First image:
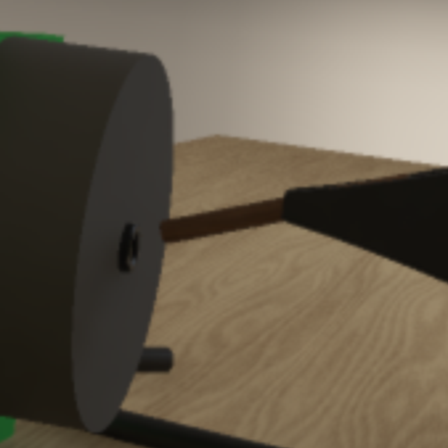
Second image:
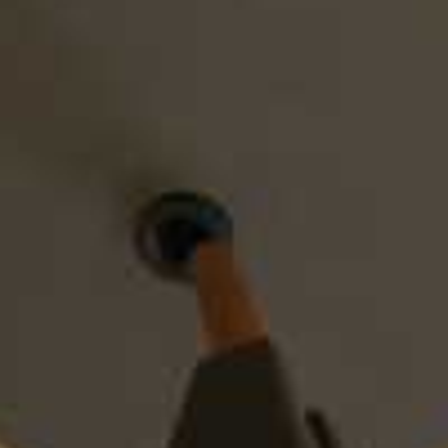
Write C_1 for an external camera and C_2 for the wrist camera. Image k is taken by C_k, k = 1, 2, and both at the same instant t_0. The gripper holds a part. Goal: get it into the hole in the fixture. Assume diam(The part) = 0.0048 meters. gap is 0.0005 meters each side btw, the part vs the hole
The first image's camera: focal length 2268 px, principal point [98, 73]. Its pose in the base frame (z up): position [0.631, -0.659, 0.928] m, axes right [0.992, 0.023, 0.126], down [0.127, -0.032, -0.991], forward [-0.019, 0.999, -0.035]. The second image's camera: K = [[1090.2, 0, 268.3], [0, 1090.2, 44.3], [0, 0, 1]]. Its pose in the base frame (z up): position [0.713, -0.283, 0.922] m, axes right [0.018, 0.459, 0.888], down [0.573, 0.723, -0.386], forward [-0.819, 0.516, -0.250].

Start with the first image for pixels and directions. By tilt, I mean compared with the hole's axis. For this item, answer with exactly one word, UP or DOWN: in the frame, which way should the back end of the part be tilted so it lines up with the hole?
DOWN

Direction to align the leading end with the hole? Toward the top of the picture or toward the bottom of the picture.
down

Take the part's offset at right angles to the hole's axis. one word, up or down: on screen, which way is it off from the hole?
up

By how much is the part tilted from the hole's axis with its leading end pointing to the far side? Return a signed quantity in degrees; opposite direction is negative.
3

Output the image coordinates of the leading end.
[162, 232]

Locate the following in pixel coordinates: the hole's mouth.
[135, 248]

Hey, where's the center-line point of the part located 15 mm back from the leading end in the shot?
[236, 218]

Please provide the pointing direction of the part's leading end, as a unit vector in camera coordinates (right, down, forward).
[-0.95, 0.20, 0.25]

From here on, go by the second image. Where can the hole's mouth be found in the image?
[182, 245]

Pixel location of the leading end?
[211, 264]

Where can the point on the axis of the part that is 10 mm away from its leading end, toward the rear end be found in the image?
[229, 313]

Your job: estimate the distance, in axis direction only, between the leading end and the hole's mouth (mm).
5

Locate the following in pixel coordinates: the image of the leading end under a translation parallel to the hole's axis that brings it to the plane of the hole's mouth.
[218, 234]

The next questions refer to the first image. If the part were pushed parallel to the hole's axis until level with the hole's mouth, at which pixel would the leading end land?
[138, 229]
